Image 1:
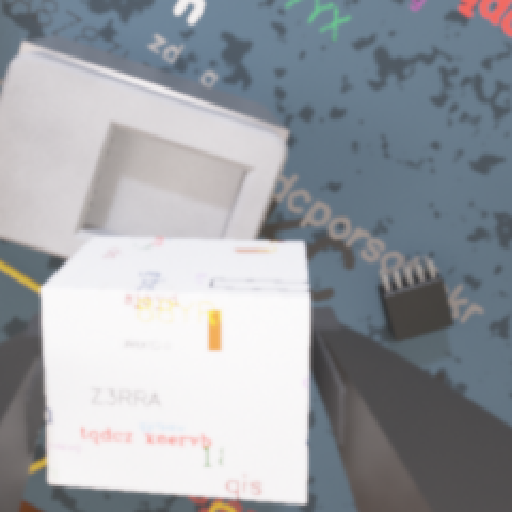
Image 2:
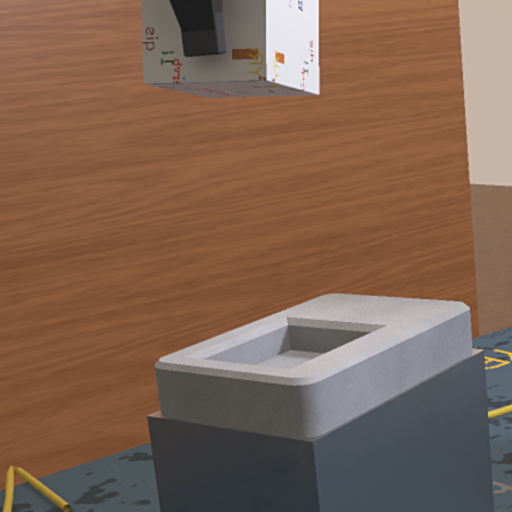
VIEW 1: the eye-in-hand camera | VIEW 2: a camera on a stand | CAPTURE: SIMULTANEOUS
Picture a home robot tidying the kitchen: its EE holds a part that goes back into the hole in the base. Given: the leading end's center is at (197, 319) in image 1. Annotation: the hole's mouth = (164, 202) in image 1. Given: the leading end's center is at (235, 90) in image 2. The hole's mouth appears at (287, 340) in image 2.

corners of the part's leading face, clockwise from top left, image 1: (94, 235), (303, 242), (301, 403), (98, 391)
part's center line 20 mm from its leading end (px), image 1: (183, 364)
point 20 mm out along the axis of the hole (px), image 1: (163, 221)
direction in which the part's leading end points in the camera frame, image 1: [0.13, -0.12, 0.98]
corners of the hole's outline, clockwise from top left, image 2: (194, 355), (287, 318), (378, 326), (288, 366)
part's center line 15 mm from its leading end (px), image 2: (234, 33)
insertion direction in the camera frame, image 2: [0.09, 0.96, 0.26]
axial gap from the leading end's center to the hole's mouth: 72.7 mm
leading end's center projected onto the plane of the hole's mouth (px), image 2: (264, 348)
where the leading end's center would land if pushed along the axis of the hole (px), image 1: (189, 216)
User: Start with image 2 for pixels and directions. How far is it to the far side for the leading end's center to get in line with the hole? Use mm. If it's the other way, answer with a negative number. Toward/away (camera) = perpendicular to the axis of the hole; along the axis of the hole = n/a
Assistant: 5.6
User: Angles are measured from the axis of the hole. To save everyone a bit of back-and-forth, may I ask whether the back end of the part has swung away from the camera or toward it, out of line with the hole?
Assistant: Away
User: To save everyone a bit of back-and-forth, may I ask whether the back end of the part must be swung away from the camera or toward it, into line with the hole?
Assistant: Toward
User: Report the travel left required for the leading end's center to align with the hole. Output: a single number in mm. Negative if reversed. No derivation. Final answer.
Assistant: -7.0
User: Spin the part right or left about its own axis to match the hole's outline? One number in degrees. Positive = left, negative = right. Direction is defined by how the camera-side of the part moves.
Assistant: 19
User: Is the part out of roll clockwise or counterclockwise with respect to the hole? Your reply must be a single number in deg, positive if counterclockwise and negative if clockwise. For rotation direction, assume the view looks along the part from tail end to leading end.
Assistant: 19
